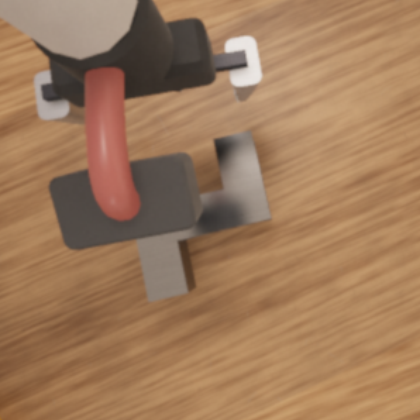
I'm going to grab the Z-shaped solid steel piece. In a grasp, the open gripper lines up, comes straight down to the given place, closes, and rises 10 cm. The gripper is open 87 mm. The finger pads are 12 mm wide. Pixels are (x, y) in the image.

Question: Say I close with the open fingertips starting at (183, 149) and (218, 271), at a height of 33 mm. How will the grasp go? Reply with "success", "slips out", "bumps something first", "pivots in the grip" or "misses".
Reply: misses
